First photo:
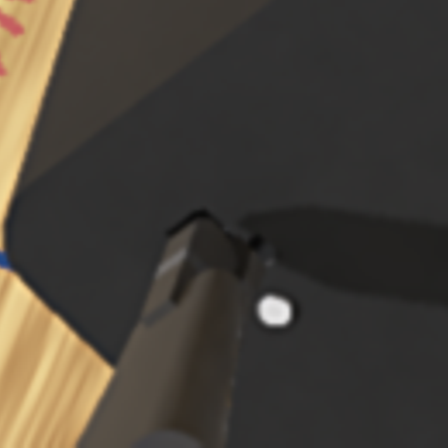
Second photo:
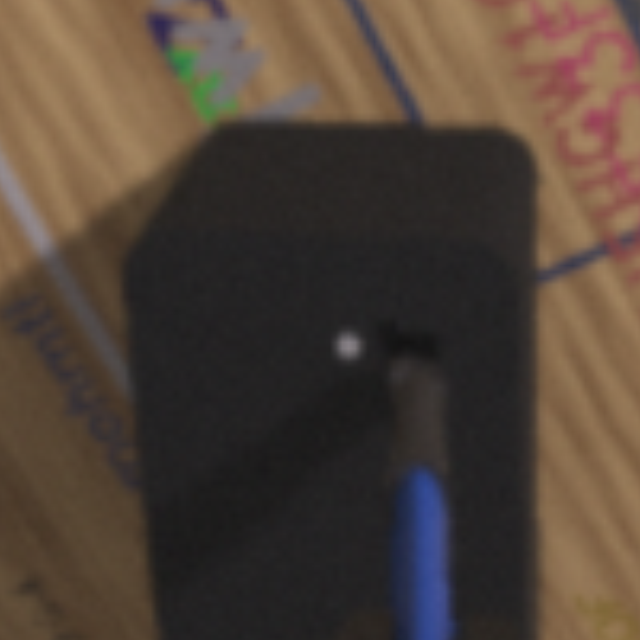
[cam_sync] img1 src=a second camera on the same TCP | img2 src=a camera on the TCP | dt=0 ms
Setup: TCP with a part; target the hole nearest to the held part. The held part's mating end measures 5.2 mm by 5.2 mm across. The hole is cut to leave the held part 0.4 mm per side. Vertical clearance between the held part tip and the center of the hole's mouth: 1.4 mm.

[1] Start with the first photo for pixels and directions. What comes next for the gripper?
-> Tilt the part's rear end 4° right and 5° farther from the camera, pivoting on its leading end. Shift the part 2.0 mm farther from the camera. Then push it straight in.

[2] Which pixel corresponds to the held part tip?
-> (217, 238)

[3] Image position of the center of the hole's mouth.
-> (215, 249)

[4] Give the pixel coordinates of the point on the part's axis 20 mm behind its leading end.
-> (156, 414)

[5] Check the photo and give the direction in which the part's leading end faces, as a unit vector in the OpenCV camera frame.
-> [0.14, -0.27, 0.95]

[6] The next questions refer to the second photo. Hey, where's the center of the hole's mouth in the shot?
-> (406, 347)

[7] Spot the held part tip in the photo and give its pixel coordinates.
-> (418, 368)

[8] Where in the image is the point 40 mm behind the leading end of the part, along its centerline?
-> (420, 592)

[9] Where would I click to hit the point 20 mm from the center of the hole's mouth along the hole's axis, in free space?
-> (381, 442)

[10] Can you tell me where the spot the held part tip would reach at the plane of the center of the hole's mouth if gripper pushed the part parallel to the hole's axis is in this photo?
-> (419, 362)

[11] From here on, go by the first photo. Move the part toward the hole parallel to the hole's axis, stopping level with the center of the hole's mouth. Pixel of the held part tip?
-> (219, 225)
